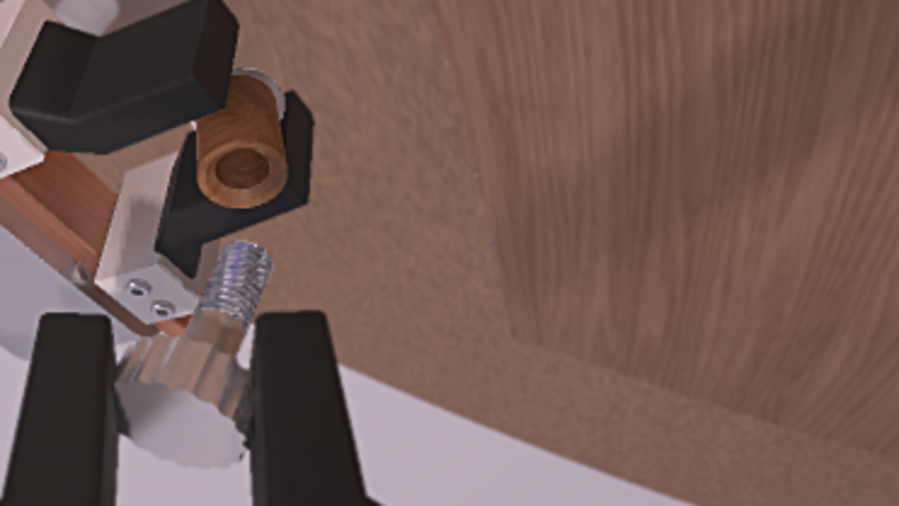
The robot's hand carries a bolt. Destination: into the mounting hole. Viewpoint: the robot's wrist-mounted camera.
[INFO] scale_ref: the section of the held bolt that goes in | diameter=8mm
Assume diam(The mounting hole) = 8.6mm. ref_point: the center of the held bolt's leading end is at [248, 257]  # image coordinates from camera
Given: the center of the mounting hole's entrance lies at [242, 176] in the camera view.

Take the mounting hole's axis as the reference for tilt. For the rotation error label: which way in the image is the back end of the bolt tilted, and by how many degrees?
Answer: Left, 21°
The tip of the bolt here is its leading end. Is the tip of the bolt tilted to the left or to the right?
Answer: The tip is tilted to the right.
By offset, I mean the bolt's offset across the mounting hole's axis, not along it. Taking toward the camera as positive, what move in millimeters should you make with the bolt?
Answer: 4 mm
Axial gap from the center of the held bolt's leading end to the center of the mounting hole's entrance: 13 mm
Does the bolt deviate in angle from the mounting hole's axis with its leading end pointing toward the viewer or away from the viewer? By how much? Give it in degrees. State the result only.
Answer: Away, 3 deg
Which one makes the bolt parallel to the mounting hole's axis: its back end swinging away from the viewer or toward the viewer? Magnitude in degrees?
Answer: Away, 3 deg
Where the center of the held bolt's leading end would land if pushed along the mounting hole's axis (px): [242, 196]
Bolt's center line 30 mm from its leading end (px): [175, 422]
